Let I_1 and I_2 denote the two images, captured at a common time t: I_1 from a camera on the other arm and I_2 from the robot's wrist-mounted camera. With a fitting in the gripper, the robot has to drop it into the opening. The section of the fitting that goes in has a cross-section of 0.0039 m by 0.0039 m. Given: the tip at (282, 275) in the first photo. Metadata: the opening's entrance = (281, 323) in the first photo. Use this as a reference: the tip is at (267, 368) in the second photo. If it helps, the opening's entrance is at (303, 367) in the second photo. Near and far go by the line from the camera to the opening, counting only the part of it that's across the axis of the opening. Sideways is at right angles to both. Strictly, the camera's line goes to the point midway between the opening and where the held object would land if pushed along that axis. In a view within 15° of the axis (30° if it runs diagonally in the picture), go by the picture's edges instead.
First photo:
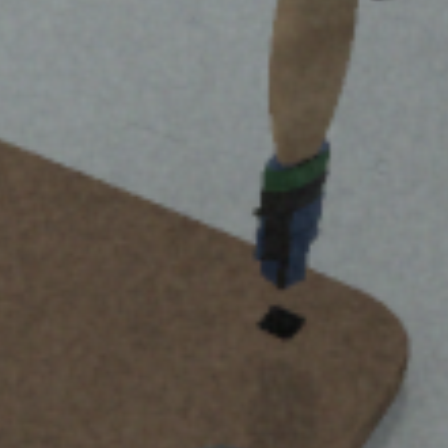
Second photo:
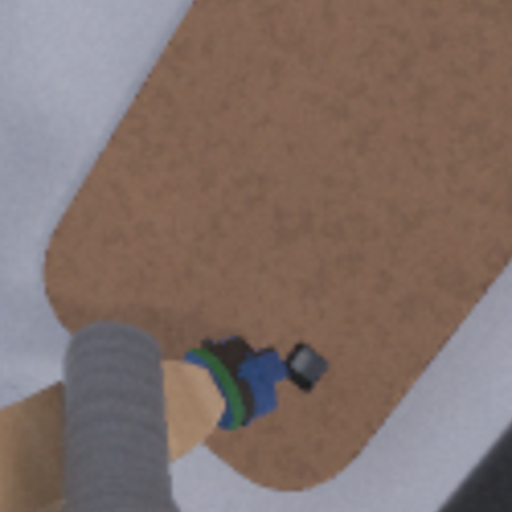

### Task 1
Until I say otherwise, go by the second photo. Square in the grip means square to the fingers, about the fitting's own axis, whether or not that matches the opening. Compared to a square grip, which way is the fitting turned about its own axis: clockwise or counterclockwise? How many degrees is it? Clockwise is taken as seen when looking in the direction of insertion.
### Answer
Hard to tell from this view: somewhere between 30 degrees clockwise and 0 degrees. A closer look or another angle would help.
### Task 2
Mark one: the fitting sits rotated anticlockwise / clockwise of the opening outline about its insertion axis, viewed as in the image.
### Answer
clockwise
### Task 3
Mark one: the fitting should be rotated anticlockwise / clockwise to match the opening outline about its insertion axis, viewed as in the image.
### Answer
anticlockwise
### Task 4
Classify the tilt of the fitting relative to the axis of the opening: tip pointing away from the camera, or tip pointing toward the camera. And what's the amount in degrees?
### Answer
0 degrees
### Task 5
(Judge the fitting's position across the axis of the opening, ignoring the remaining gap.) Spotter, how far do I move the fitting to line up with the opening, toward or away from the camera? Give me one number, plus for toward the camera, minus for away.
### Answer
+0.8 mm
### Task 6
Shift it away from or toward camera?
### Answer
Toward
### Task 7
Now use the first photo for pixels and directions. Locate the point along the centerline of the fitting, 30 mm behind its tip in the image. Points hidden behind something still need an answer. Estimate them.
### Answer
(309, 67)
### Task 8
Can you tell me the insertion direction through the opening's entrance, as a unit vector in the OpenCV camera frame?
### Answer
[-0.05, 0.58, 0.81]
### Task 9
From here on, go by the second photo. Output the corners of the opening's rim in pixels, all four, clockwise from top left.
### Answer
(299, 340), (330, 363), (307, 393), (278, 370)
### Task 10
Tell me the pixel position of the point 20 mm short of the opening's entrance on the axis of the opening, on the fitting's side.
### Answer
(246, 391)
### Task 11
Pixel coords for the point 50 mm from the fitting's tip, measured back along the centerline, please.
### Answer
(59, 448)
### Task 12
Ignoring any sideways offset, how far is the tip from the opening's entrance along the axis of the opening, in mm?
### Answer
9.2 mm
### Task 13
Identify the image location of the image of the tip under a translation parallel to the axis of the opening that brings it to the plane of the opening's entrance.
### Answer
(293, 358)
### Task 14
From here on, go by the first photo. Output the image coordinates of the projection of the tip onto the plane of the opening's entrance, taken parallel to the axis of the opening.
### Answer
(274, 331)
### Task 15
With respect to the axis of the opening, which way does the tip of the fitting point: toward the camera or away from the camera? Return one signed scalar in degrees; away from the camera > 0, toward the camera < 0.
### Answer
0
